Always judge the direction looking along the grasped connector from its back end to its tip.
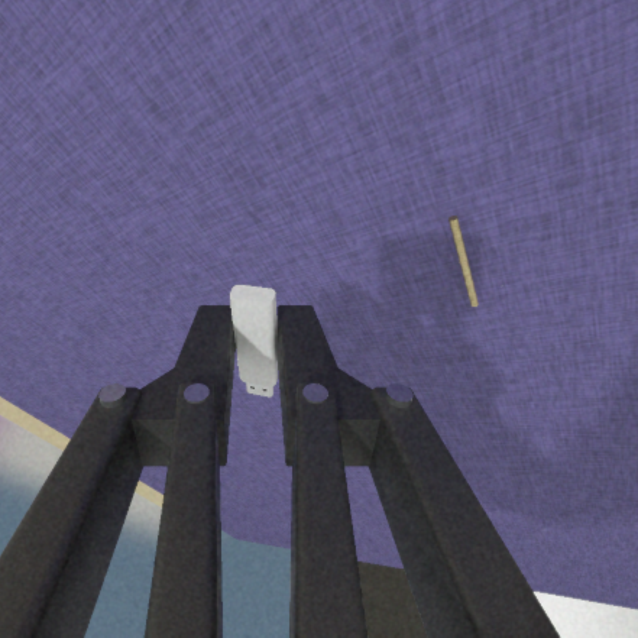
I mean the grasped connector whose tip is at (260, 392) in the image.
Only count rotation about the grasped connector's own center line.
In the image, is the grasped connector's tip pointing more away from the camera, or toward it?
Away
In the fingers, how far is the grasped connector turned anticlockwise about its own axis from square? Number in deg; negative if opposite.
-15
